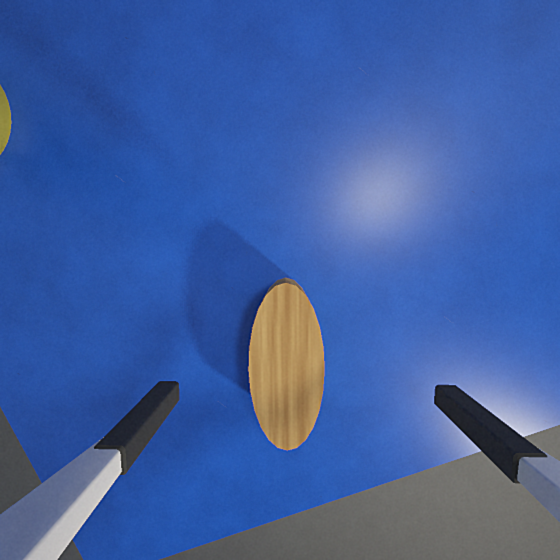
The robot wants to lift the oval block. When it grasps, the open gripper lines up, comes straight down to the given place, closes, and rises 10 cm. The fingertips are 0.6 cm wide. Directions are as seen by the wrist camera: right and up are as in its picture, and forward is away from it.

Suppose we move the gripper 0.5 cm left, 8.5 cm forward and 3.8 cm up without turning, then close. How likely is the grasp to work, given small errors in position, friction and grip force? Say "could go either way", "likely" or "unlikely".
could go either way

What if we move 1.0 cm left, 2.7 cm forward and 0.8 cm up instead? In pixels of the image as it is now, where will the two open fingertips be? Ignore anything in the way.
(181, 352) and (382, 354)

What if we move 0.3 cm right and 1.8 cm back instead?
(166, 413) and (474, 418)

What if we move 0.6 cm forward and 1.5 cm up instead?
(185, 349) and (424, 352)
